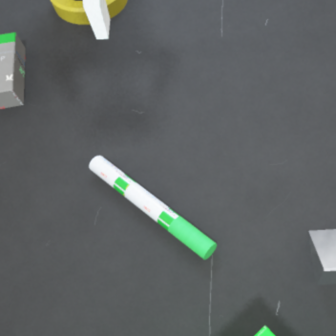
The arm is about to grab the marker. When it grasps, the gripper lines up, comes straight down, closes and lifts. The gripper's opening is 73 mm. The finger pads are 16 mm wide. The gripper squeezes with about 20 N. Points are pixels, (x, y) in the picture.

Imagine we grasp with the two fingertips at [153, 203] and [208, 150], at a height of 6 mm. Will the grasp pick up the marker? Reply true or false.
false
